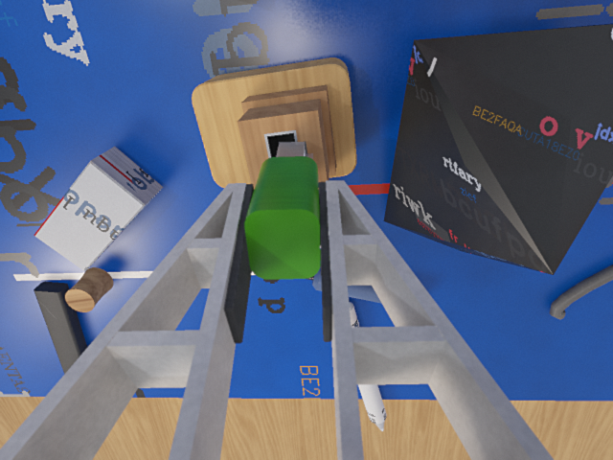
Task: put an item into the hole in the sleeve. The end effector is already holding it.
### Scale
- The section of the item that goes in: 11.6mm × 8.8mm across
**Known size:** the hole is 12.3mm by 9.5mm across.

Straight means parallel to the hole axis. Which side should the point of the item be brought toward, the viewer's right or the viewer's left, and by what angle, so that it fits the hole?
The viewer's right, 4°
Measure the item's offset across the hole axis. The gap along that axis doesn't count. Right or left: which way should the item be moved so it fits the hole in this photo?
left
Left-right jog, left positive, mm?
2.8 mm
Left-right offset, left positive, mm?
-2.8 mm
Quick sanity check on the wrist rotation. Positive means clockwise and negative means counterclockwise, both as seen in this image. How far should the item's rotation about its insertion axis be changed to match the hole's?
-7°
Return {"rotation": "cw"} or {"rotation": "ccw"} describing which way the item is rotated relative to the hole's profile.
{"rotation": "cw"}
